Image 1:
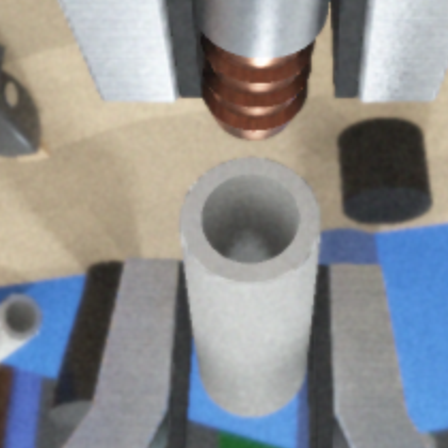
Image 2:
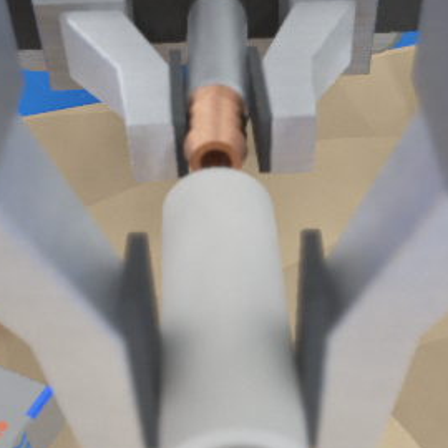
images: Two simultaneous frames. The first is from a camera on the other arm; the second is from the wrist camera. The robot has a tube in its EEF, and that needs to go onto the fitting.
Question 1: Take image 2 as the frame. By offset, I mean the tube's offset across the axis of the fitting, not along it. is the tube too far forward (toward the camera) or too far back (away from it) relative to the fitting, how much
too far forward, 3.1 mm

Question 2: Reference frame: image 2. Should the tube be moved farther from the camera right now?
Yes

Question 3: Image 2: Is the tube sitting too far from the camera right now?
No

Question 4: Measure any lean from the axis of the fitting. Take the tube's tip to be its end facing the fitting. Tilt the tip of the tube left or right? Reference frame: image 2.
Right

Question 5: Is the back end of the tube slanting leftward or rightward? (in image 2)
It slants rightward.

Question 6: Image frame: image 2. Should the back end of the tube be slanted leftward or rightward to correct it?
It should be slanted leftward.
